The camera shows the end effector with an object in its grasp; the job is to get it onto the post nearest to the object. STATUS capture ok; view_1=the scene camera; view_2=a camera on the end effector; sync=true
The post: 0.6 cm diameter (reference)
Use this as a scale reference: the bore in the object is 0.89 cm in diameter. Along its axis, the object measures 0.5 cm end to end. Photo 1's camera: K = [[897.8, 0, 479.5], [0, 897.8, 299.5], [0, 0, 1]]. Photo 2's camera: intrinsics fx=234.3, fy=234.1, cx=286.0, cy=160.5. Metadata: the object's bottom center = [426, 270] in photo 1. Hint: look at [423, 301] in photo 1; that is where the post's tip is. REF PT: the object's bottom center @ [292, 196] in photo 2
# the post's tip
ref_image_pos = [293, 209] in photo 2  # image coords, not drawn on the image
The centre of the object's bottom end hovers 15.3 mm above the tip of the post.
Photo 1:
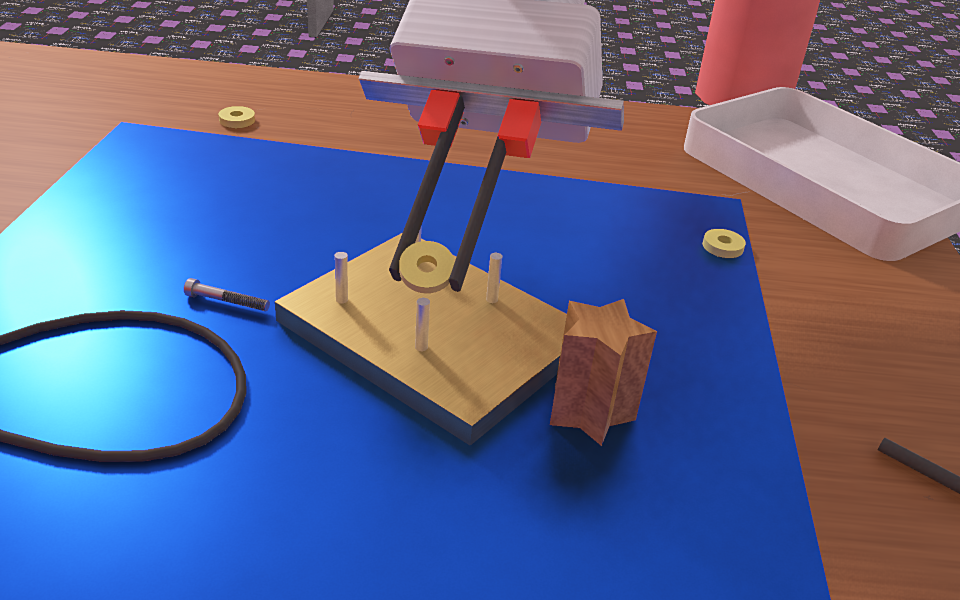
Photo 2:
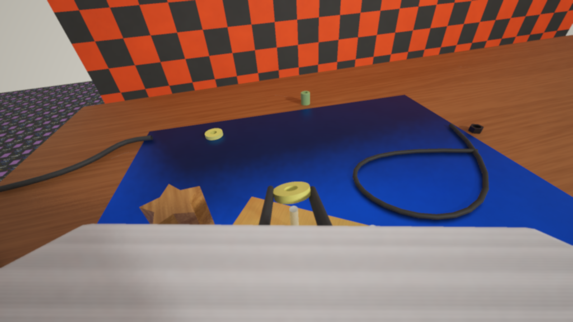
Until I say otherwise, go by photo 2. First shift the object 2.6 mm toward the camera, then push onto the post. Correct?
No. That move goes the wrong way. Tilt the object's tail end 5.5° right and 23.0° toward the camera, pivoting on its bottom. Move the object 2.6 mm away from the camera. Then slide it straight on.
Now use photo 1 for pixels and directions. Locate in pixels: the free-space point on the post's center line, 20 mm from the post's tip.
[425, 264]
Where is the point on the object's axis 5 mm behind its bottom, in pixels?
[426, 264]
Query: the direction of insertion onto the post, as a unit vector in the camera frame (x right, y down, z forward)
[-0.07, 0.81, 0.59]
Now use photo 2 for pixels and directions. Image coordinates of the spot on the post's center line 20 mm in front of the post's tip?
[292, 188]
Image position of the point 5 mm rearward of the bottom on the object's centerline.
[291, 189]
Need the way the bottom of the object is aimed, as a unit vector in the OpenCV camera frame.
[0.17, 0.96, 0.24]
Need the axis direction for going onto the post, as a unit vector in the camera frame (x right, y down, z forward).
[0.07, 0.80, 0.60]
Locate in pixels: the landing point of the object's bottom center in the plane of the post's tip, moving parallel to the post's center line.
[293, 211]
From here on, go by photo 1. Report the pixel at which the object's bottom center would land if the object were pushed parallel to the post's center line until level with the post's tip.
[425, 298]
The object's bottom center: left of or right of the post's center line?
Right
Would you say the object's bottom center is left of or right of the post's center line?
Right
